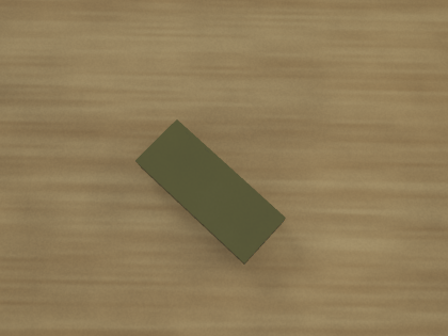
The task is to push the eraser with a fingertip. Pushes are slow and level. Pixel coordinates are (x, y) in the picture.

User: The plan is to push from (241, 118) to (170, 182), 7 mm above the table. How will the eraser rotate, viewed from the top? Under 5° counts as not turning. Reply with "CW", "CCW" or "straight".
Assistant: CCW
